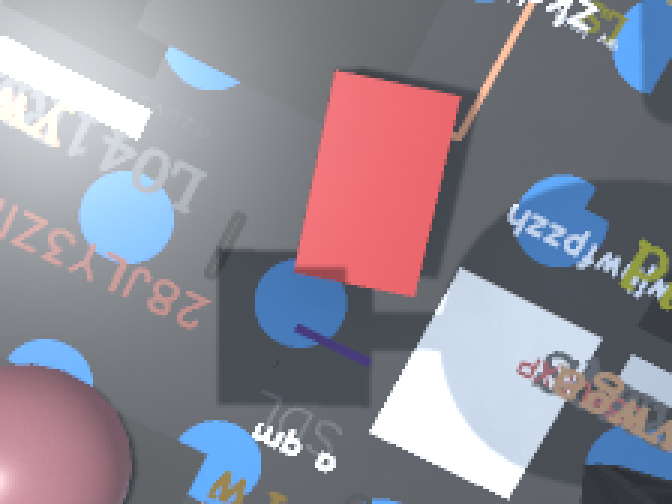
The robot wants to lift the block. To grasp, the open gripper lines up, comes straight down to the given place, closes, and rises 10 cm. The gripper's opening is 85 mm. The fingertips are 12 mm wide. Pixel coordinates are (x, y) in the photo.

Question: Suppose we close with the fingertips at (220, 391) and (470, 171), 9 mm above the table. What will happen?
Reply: It slips out as the fingers close.
